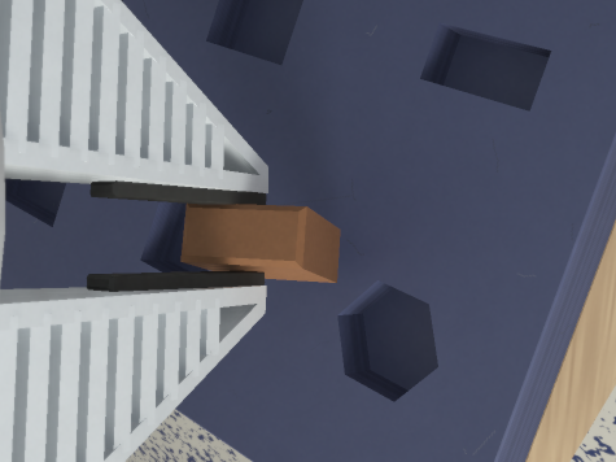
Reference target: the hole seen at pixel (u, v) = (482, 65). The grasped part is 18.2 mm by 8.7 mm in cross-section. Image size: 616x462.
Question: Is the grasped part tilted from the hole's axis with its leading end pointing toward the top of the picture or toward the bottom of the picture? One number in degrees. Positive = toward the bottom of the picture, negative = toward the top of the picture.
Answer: +9.9
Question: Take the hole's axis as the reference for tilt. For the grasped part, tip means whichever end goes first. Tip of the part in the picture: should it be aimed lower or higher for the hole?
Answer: higher
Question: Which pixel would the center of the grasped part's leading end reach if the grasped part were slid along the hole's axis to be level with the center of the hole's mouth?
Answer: [305, 254]
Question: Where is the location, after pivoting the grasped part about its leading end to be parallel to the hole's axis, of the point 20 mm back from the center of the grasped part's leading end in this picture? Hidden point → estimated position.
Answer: [212, 251]
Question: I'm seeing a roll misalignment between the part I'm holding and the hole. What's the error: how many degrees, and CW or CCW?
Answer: 20.1° CCW
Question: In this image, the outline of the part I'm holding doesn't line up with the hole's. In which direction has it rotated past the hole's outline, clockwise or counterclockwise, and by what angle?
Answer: Counterclockwise, 20.1°.
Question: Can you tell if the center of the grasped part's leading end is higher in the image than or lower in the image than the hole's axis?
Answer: Lower
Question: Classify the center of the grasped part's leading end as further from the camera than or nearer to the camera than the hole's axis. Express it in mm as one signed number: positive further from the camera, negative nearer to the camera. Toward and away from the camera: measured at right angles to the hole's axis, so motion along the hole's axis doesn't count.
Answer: +23.7
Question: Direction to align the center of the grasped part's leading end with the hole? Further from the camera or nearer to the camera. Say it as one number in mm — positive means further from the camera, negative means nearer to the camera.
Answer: -23.7
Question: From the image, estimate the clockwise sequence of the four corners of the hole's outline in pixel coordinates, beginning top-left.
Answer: [439, 22], [551, 50], [529, 111], [419, 78]
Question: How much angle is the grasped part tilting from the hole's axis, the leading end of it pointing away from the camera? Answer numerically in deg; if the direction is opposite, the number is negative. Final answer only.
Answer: +15.7
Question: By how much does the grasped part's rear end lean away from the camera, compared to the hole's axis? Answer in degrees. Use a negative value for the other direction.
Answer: -15.7
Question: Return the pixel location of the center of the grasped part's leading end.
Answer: [286, 254]
